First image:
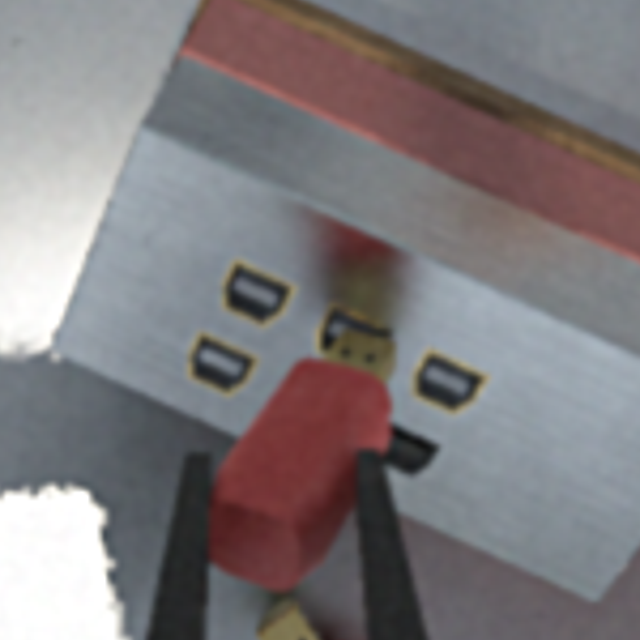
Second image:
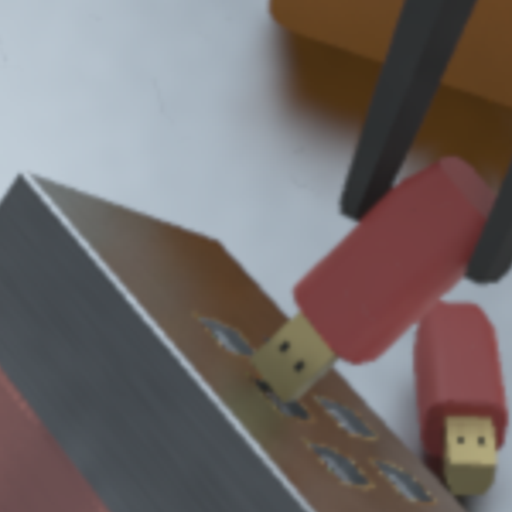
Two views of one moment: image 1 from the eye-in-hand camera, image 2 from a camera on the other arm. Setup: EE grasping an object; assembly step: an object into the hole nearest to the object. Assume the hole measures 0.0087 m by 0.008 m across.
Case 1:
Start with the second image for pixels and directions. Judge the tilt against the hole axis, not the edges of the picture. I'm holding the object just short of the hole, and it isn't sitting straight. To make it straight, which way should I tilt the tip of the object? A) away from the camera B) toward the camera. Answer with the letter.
B

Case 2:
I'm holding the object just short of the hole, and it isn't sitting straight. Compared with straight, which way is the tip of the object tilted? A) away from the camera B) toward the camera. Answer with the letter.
A

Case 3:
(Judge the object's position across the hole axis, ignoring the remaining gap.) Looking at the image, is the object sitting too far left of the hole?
Yes

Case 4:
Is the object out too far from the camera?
Yes

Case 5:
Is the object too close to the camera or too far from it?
Too far

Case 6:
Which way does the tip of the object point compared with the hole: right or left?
Left

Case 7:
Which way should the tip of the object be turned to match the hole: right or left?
Right

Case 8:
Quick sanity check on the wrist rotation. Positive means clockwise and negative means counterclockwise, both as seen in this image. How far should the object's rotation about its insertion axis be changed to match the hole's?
22°

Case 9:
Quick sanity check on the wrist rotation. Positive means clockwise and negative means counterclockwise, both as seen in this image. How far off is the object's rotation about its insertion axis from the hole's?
-22°
